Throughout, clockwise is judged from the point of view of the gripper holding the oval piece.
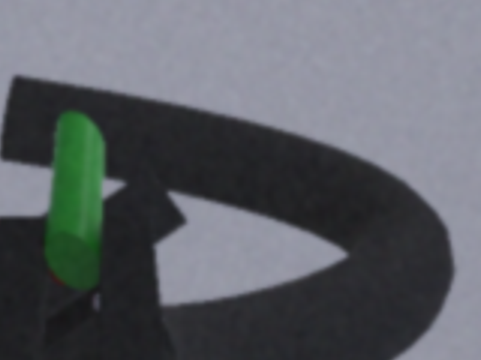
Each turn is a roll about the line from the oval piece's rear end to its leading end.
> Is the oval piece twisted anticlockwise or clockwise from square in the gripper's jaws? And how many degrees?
anticlockwise, 30°
